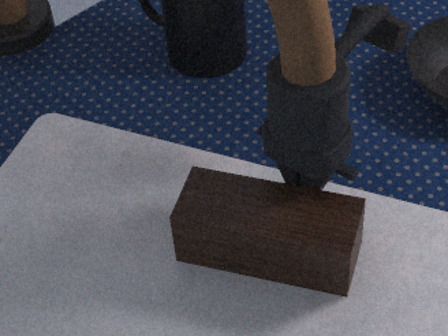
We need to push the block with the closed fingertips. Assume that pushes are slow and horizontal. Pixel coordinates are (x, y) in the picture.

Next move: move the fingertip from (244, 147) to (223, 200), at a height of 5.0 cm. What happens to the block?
It slides, and turns counterclockwise by about 25° (seen from above).
